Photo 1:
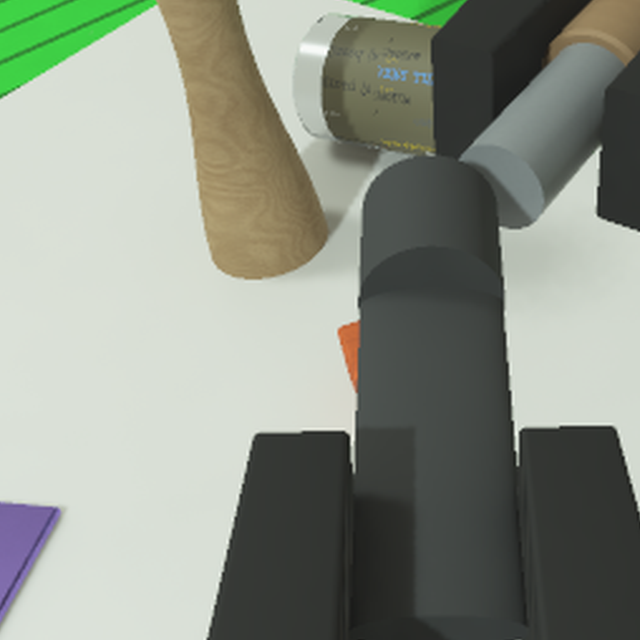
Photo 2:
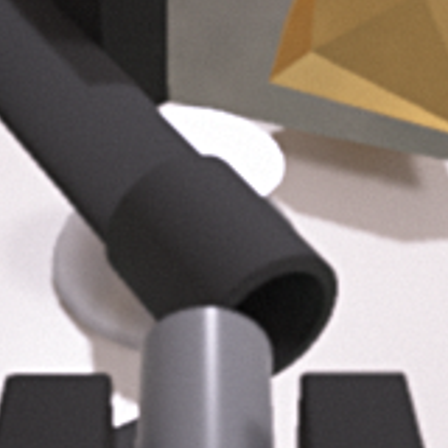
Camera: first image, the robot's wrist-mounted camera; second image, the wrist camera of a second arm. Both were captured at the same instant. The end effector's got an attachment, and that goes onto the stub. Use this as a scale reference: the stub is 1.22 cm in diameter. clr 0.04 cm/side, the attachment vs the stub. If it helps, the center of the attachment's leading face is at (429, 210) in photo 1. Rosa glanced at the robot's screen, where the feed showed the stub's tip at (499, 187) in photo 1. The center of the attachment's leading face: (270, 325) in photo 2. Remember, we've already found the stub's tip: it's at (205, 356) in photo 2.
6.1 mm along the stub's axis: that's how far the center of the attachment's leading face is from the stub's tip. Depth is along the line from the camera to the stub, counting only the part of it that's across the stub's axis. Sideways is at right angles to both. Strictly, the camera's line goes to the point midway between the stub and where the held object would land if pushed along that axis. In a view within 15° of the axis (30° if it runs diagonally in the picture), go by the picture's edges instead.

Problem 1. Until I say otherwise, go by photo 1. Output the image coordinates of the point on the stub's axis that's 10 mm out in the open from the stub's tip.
(458, 232)
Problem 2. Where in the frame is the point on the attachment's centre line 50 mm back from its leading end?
(436, 518)
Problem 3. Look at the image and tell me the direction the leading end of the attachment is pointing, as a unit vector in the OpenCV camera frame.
[0.01, -0.66, 0.75]
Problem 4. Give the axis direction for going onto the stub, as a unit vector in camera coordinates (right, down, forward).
[0.53, -0.60, 0.60]
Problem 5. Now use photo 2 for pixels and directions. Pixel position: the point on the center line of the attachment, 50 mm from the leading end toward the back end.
(33, 65)
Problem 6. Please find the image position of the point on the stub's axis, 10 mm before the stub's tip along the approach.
(204, 285)
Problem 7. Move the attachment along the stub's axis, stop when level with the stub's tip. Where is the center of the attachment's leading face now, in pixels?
(273, 369)
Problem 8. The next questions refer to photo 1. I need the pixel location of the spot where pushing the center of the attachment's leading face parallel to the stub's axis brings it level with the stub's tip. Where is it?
(454, 184)
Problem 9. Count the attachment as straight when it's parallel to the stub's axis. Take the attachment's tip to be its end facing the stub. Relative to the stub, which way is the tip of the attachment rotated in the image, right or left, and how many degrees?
Left, 25 degrees
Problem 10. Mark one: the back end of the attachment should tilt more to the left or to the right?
left
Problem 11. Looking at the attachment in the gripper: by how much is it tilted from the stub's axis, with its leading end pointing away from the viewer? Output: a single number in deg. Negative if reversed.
21
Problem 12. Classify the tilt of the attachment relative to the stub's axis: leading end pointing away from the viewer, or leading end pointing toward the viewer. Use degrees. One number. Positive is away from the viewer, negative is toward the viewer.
21
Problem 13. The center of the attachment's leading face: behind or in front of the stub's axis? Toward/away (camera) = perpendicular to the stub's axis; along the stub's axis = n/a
Behind
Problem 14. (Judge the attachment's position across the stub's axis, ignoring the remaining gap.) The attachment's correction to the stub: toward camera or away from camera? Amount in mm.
Toward camera, 5.0 mm.
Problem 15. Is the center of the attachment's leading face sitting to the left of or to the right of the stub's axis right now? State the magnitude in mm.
Left, 4.4 mm
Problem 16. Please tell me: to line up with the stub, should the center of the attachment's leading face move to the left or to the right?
Right
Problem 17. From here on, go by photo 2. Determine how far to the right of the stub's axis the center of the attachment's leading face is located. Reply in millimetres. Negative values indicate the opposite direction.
6.3
